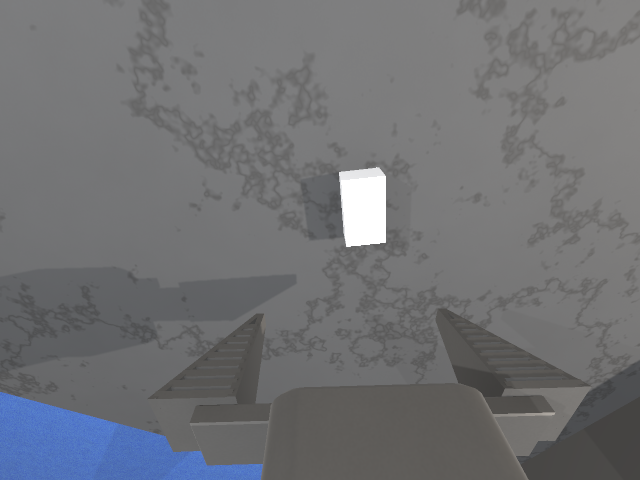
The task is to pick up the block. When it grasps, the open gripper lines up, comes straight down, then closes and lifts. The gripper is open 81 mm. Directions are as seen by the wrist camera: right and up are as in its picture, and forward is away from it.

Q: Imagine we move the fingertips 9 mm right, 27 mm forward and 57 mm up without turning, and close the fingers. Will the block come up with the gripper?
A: Yes

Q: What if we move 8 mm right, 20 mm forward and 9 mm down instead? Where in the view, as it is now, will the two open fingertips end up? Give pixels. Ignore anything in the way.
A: [286, 324] and [436, 320]

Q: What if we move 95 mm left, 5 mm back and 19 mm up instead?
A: [54, 279] and [233, 275]

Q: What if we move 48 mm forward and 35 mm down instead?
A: [279, 352] and [406, 349]

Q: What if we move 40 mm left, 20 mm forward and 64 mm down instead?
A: [197, 428] and [347, 423]

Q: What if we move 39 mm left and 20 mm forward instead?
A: [200, 309] and [350, 305]

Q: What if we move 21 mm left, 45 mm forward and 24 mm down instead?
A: [245, 338] and [374, 334]
